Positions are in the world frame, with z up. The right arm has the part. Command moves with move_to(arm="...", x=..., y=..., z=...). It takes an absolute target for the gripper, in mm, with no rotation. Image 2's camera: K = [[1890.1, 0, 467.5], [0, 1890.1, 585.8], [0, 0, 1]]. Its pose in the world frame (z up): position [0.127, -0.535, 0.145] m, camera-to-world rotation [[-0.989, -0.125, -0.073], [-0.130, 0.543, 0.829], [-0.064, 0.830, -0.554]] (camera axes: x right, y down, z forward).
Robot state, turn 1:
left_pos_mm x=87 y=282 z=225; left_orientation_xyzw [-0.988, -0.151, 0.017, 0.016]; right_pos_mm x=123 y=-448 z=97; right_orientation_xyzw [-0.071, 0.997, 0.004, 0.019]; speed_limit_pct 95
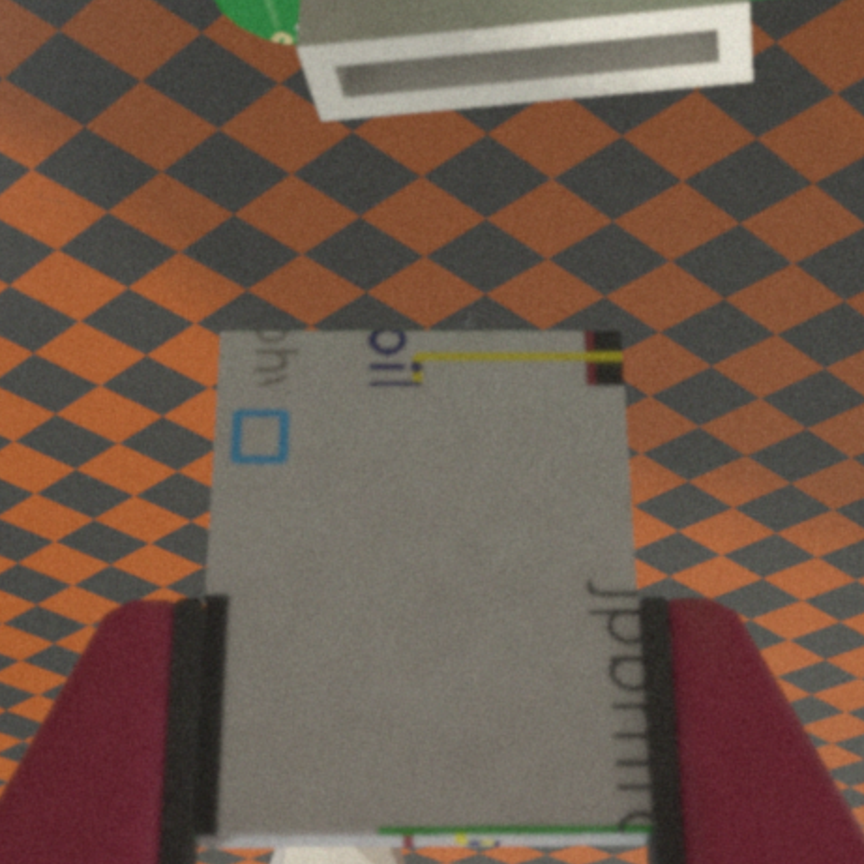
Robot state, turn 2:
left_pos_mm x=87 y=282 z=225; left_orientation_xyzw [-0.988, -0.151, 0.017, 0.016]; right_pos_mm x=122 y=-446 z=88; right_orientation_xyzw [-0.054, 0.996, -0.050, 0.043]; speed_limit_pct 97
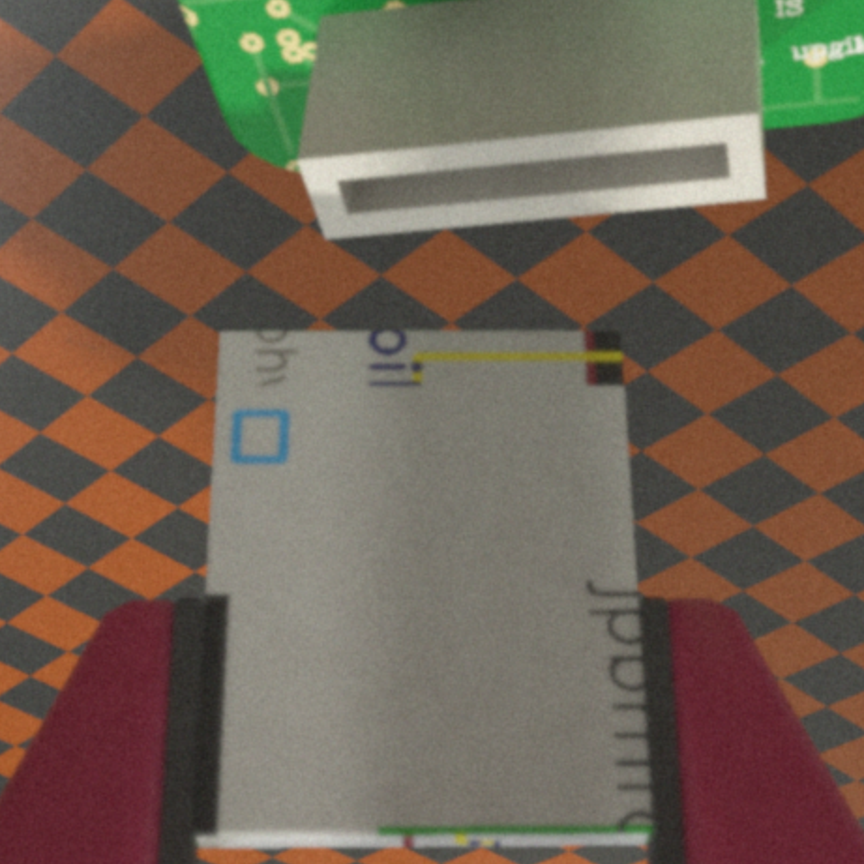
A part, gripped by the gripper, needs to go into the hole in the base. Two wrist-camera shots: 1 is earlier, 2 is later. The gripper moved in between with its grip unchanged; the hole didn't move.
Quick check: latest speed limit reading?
97%

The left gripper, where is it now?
x=87 y=282 z=225

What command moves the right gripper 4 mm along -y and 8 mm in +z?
move_to(arm="right", x=122, y=-450, z=96)
